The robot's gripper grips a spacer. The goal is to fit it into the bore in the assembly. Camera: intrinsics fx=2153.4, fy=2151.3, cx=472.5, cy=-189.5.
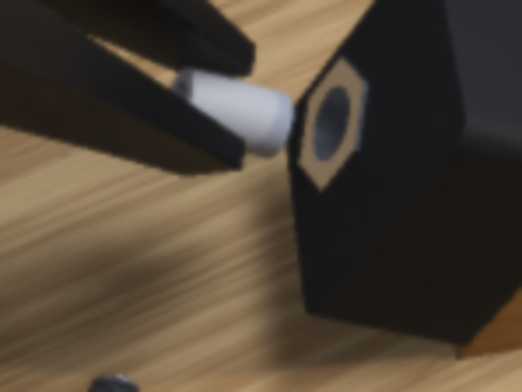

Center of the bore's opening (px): [331, 123]
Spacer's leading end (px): [275, 126]
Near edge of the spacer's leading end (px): [289, 129]
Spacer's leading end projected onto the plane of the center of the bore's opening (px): [329, 139]
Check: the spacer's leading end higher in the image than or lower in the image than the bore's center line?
Lower
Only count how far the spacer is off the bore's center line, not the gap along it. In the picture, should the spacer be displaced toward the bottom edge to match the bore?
No
